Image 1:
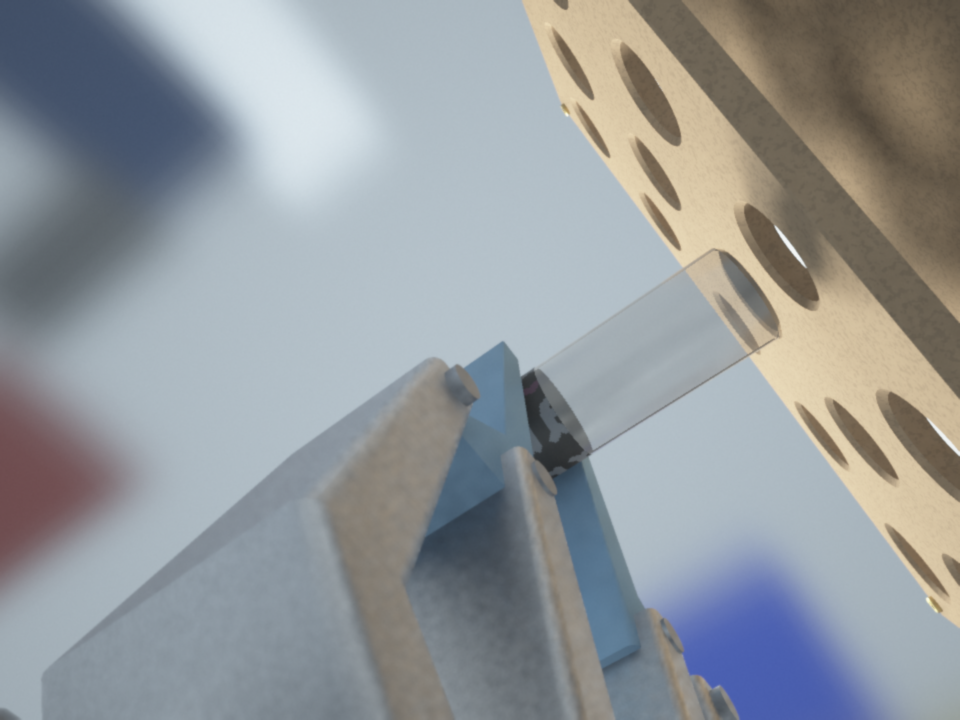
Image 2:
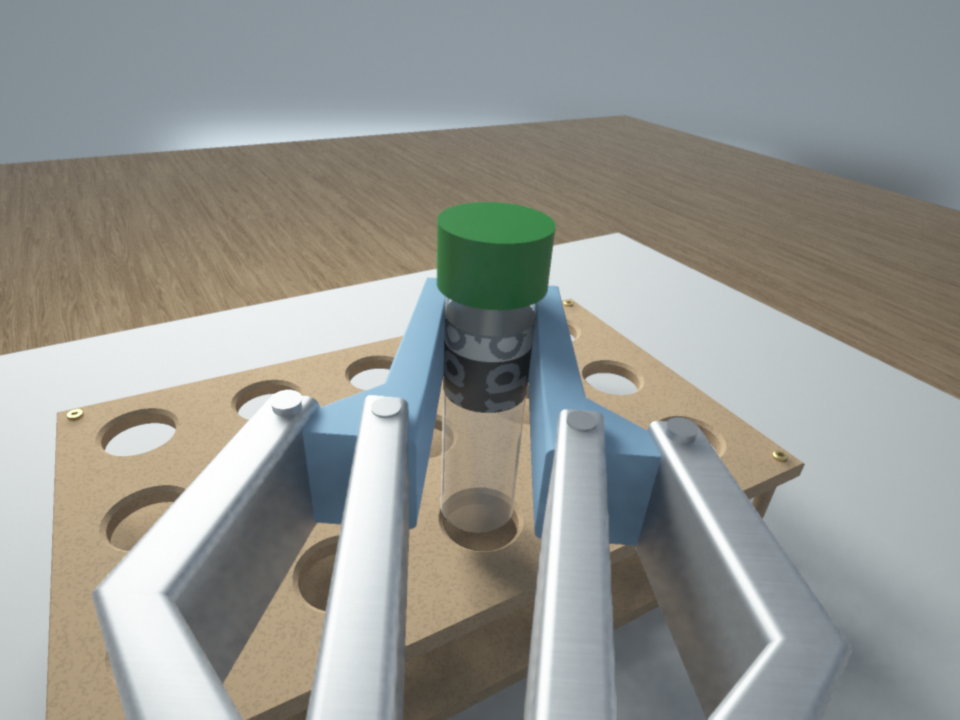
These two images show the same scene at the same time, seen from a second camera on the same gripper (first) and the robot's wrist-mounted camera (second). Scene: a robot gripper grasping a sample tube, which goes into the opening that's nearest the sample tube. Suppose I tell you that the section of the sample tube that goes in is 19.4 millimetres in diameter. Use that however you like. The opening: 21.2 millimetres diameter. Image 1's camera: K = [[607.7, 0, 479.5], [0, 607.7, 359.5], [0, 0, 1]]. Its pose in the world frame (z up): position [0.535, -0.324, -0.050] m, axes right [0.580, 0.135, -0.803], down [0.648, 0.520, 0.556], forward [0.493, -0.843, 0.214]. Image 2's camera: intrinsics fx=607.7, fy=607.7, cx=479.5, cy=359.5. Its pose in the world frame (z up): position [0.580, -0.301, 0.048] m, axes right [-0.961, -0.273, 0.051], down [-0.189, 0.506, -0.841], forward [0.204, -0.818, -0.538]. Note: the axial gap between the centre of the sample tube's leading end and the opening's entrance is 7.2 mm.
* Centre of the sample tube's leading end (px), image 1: (748, 290)
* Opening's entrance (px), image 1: (774, 256)
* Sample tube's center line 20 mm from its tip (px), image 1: (650, 353)
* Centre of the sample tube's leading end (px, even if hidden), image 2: (476, 507)
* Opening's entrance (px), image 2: (481, 517)
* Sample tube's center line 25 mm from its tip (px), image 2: (481, 434)
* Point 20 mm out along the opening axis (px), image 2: (485, 463)
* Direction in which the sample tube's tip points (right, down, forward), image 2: [-0.05, 0.84, 0.54]
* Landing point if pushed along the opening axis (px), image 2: (475, 525)
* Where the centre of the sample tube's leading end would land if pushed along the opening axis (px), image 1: (786, 266)
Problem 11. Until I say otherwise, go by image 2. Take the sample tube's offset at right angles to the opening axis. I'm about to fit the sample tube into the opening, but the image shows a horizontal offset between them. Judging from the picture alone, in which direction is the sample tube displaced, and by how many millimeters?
Left, 1 mm.
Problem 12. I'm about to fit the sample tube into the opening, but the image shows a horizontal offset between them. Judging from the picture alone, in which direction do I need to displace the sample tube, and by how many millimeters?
Right, 1 mm.
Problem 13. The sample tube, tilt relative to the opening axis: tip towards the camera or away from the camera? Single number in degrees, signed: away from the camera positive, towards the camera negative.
0.0
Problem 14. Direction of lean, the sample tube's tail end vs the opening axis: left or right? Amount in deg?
0.0°
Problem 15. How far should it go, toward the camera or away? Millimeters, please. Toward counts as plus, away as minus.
-3 mm
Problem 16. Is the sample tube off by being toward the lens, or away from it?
Toward the lens, 3 mm.
